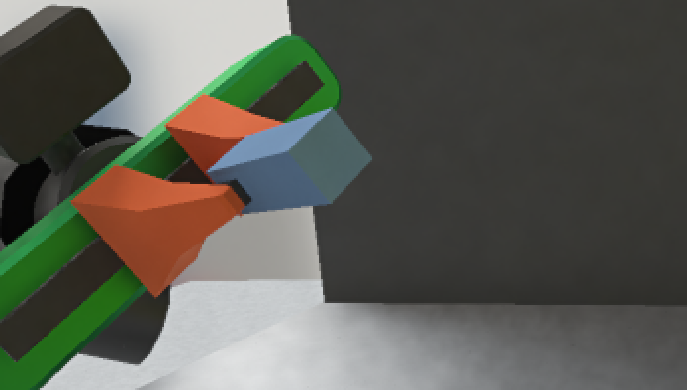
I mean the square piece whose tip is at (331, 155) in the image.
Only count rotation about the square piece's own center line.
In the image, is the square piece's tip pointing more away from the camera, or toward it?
toward

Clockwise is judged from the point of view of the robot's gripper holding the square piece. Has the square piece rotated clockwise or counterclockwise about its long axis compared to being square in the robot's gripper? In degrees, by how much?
clockwise, 1°
